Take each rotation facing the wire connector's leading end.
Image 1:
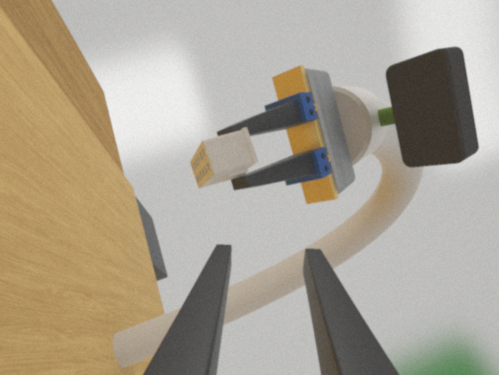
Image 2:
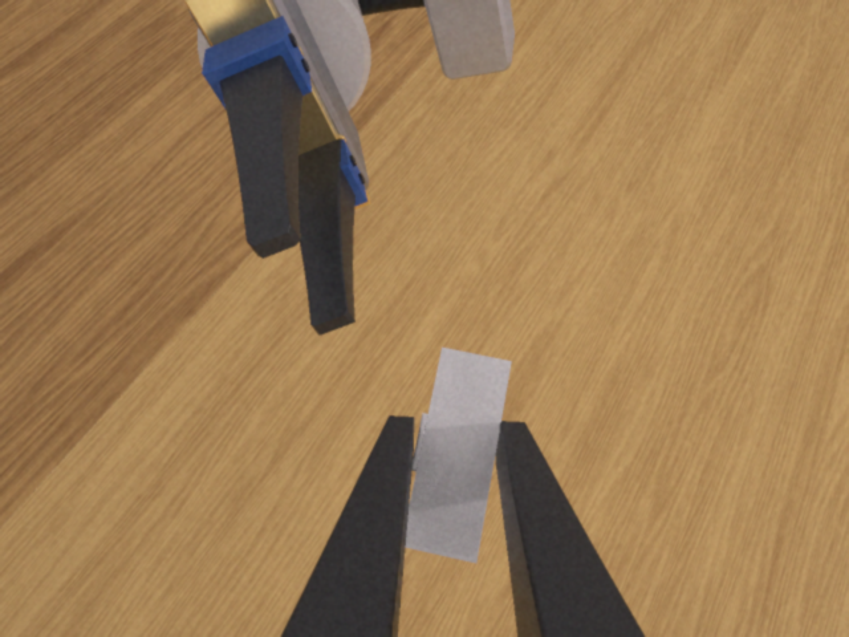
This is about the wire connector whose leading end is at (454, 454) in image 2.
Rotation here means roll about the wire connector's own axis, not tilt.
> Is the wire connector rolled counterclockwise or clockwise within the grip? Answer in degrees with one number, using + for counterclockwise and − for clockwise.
9
